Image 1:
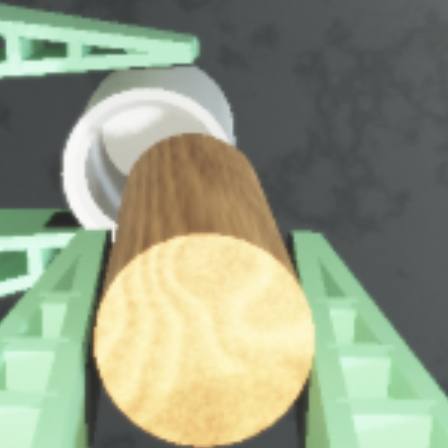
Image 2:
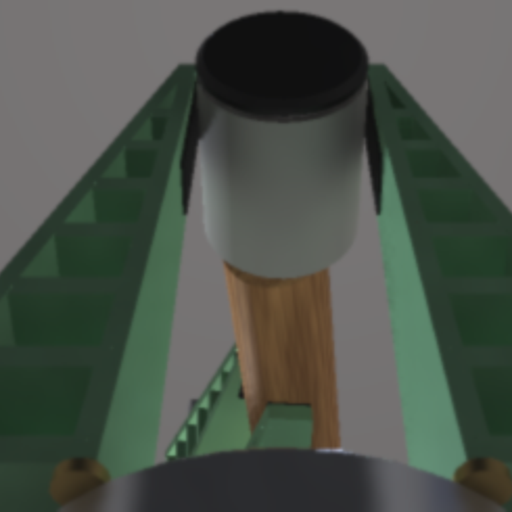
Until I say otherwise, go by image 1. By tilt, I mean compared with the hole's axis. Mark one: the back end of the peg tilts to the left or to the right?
right

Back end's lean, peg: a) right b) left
a

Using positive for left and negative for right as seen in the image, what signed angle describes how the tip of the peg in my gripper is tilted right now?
2°

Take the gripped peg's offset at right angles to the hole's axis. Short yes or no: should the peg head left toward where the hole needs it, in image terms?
Yes

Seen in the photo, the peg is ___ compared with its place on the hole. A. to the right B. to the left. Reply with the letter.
A

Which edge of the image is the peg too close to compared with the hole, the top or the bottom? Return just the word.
bottom

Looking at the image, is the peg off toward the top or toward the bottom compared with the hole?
It's off toward the bottom of the image.

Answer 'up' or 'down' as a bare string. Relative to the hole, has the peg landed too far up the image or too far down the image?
down

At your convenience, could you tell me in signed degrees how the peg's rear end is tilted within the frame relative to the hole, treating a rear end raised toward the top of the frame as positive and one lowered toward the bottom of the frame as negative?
+5°

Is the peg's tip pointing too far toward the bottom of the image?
Yes
